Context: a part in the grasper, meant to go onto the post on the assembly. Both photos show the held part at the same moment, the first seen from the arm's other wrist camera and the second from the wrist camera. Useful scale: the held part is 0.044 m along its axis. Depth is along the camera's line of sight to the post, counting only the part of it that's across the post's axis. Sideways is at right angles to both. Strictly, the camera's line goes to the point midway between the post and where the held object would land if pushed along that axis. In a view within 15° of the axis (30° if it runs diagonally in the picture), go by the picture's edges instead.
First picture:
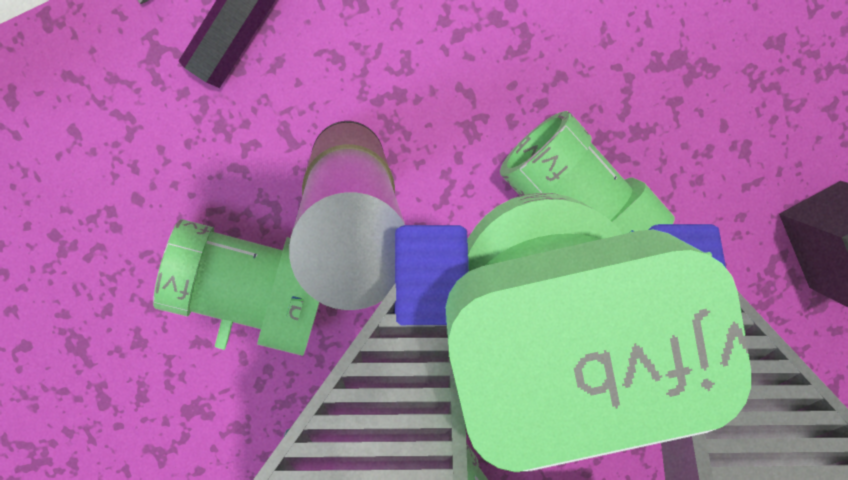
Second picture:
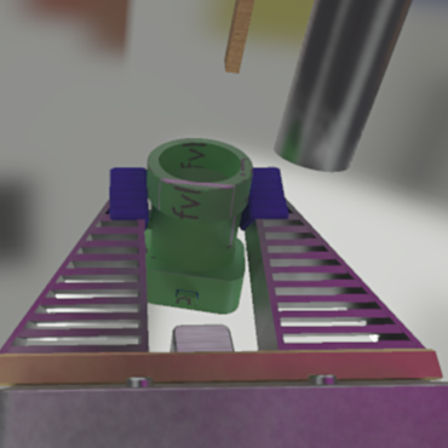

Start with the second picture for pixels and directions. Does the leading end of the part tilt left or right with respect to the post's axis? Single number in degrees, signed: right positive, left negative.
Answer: -4
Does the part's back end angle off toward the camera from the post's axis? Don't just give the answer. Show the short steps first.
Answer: Leading end at x=199, y=160
30 mm back along its center line: x=191, y=250
If it were straight, that would be at x=181, y=255
The difference has a component of 6.5 px away from the camera
At about 2.12 px/mm, that's 6.5 / 2.12 = 3.1 mm
Its back end leans asin(3.1 / 30) = 6° that way, so its leading end points toward the camera
Final answer: No
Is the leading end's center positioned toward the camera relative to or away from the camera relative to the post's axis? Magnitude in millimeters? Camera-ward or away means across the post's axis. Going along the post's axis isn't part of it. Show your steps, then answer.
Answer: The second picture: leading end at x=199, y=160, post at x=311, y=155
The first picture: leading end at x=541, y=274, post at x=350, y=252
Let g be the gap along the axis, d the offset away from the second picture's camera, and s the offset to the right in the second picture
s ≈ -26.4 mm
In the second picture it looks 8.2 mm out along the axis: 0.94 g - 0.35 d - 0.04 s = 8.2
In the first picture it looks 4.6 mm out along the axis: 0.25 g - 0.9 d + 0.36 s = 4.6
Solving: g = 2.0 mm, d = -15.1 mm
Final answer: Toward, 15.1 mm
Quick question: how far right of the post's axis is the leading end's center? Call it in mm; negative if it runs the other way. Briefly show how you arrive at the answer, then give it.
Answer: Leading end at x=199, y=160, post at x=311, y=155
Gap along the axis ≈ 1.9 mm
Pushed straight on, it lands at x=200, y=154
Its miss has a component of 107.2 px left
Scale that way ≈ 4.07 px/mm
Offset = 107.2 / 4.07 = 26.3 mm
Final answer: -26.3
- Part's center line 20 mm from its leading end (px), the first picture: x=562, y=306
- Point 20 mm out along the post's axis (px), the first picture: x=351, y=289
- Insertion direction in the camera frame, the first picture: [-0.10, -0.23, 0.97]
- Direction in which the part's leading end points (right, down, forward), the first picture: [0.01, -0.17, 0.99]
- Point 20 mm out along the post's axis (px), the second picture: x=290, y=218
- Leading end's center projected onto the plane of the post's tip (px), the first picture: x=538, y=271
